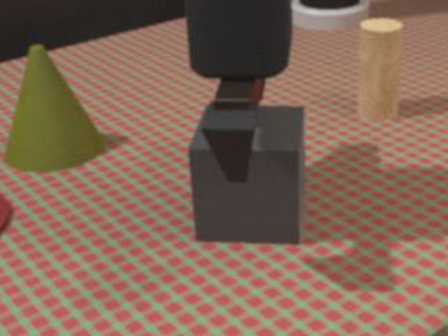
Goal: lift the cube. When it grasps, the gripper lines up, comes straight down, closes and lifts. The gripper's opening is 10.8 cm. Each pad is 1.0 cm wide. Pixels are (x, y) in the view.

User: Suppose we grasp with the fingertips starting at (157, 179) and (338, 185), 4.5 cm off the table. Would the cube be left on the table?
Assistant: No.
